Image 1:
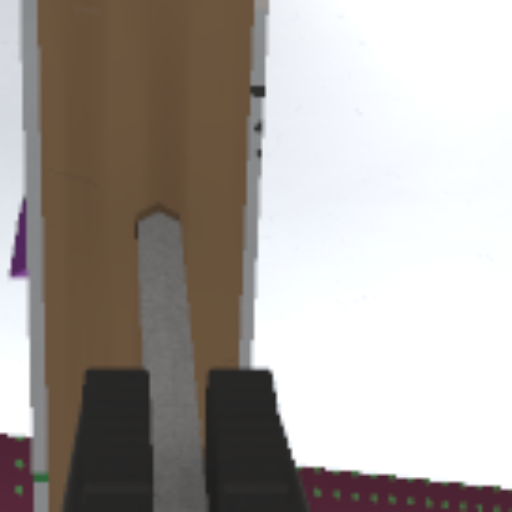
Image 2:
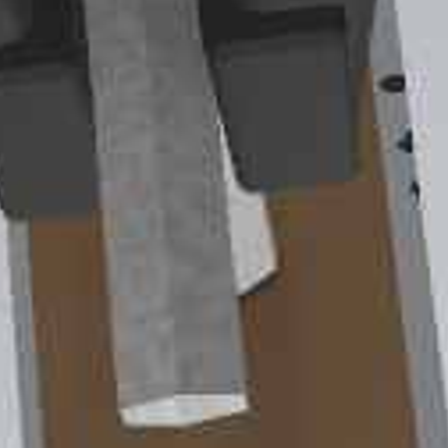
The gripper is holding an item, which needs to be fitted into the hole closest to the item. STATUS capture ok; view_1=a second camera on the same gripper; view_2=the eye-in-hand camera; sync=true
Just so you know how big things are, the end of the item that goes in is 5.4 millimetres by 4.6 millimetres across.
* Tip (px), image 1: (158, 233)
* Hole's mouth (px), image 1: (157, 226)
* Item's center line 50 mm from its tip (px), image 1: (174, 456)
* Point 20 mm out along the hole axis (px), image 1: (162, 301)
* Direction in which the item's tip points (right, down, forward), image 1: [0.00, -0.52, 0.85]
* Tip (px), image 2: (236, 253)
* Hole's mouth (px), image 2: (237, 261)
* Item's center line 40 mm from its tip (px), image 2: (183, 48)
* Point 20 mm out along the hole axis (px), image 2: (213, 172)
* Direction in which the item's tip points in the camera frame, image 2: [0.00, 0.38, 0.92]
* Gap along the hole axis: 1.8 mm
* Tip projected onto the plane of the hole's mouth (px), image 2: (238, 261)
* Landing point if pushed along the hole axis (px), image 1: (158, 226)
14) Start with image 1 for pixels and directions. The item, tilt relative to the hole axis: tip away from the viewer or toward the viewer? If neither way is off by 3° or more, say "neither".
neither
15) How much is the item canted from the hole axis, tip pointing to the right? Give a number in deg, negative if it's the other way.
0
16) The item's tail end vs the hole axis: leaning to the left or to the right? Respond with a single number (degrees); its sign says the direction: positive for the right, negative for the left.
0
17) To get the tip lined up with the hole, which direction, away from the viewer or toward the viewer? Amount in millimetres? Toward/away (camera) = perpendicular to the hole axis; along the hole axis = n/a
0.0 mm
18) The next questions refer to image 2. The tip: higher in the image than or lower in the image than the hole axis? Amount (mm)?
0.0 mm
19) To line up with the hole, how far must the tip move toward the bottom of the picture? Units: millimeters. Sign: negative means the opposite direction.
0.0
